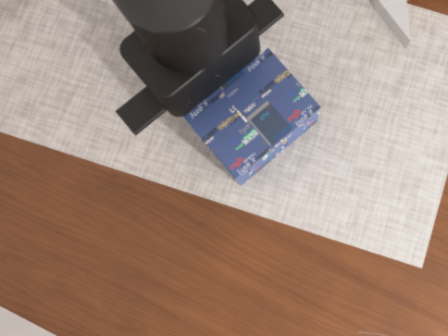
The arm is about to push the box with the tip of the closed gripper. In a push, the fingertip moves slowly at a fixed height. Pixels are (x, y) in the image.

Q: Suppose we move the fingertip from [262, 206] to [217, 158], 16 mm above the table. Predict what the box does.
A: It slides, and turns clockwise by about 35° (seen from above).
